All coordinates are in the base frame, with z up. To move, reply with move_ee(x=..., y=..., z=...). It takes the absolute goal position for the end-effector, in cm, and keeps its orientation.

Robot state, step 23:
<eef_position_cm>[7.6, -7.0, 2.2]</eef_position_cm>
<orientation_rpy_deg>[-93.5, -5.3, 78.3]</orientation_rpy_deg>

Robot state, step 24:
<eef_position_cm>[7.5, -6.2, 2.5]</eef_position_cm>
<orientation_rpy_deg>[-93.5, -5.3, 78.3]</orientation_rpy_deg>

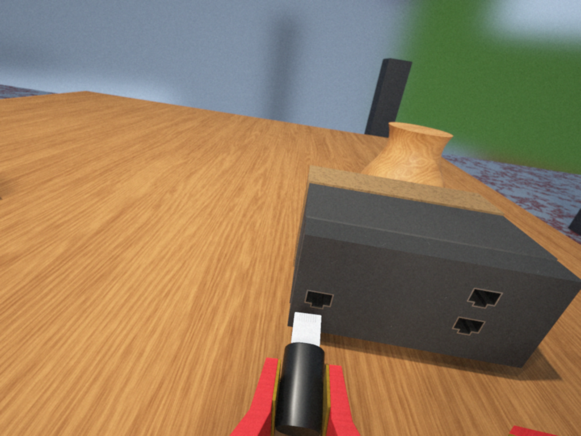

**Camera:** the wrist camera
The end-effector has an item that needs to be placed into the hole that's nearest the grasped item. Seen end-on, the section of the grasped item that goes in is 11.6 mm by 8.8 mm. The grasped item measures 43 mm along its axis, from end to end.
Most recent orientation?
[-93.5, -5.3, 78.3]
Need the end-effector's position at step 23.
[7.6, -7.0, 2.2]
